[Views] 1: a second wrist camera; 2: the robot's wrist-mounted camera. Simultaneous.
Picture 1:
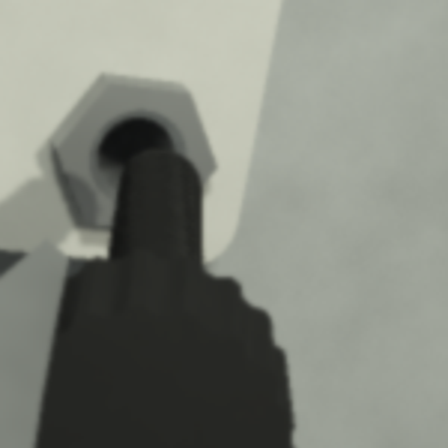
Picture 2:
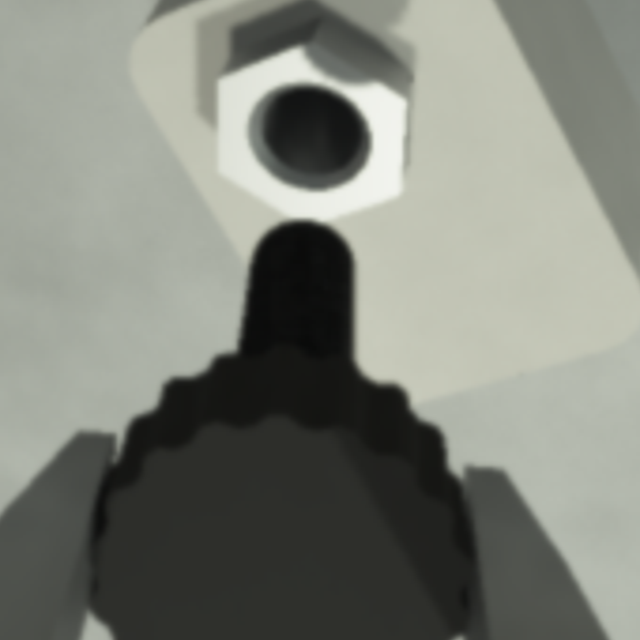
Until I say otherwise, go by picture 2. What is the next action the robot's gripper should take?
Swing the gripped part's tail end 5° left and 15° away from the camera, pivoting on its tip. Move the gripped part 5.6 mm left. Then push it straight in.
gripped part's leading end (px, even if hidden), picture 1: x=160, y=186
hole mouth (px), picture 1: x=138, y=158
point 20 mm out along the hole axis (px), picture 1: x=159, y=188
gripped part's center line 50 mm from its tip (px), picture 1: x=150, y=317
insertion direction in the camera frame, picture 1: [-0.17, -0.23, 0.96]
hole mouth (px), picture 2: x=309, y=137
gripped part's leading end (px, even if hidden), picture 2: x=303, y=265
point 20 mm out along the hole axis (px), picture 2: x=285, y=203
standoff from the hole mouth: 33.0 mm
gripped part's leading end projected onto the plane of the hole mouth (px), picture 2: x=340, y=150
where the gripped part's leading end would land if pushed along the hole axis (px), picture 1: x=124, y=137
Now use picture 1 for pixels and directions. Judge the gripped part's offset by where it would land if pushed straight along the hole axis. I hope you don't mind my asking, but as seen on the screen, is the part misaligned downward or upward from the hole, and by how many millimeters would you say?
Upward, 4.8 mm
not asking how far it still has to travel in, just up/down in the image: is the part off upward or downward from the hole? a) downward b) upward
b
